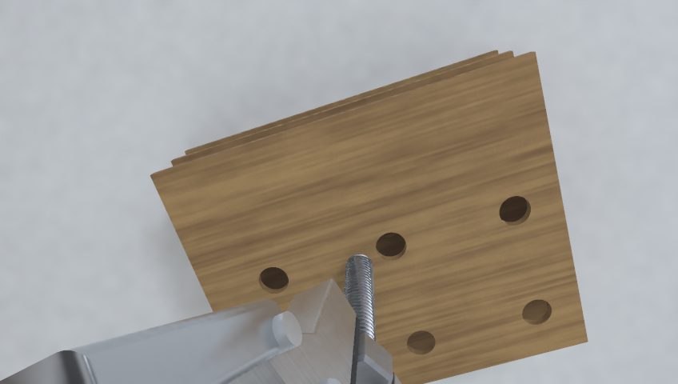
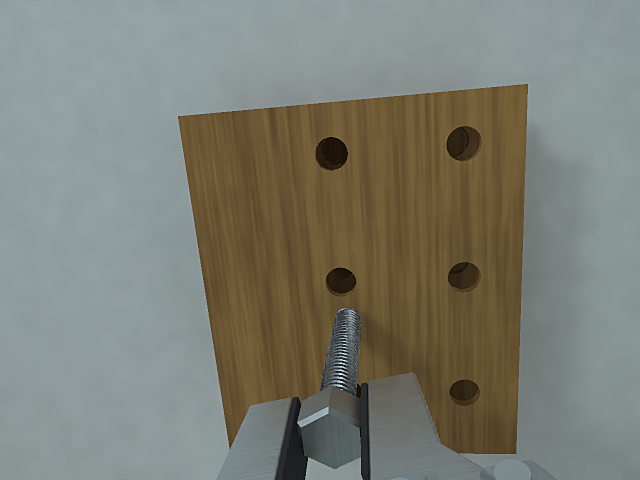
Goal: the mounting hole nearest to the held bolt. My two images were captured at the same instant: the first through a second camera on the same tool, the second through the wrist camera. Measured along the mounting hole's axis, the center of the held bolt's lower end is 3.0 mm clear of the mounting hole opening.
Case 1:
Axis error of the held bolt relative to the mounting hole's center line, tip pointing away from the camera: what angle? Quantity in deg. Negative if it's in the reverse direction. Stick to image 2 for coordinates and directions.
-3
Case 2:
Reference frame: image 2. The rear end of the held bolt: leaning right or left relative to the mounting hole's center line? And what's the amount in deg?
0°
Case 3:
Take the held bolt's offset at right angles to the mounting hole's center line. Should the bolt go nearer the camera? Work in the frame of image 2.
Yes
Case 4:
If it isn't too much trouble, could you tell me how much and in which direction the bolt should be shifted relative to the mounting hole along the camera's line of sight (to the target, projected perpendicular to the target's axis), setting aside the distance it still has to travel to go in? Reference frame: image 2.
9.7 mm toward the camera
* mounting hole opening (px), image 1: [391, 246]
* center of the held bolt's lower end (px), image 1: [359, 265]
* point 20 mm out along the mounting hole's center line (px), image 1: [399, 280]
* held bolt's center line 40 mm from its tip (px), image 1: [357, 355]
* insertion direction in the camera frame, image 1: [0.00, -0.31, 0.95]
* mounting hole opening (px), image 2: [340, 282]
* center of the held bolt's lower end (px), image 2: [348, 319]
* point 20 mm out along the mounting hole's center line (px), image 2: [335, 309]
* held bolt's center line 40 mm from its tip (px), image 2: [335, 408]
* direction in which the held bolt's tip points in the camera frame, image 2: [0.12, -0.31, 0.94]
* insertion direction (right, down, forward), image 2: [0.11, -0.26, 0.96]
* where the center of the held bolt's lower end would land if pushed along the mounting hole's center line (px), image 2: [348, 314]
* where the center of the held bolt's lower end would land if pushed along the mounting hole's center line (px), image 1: [359, 260]
